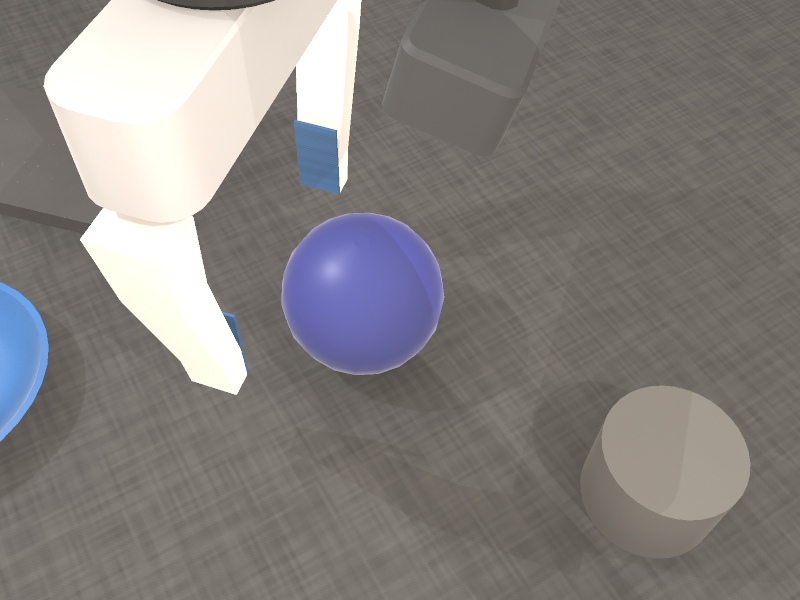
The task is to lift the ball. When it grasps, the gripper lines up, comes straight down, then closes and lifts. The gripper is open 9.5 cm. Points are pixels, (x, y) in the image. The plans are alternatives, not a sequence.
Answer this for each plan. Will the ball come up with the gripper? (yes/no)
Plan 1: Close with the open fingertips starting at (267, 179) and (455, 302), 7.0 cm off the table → no
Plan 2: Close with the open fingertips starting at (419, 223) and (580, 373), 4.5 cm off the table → no
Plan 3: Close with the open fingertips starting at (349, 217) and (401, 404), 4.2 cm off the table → yes
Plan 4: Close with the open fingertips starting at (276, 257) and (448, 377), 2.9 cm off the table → yes
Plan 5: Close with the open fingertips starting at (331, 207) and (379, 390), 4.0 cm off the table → yes
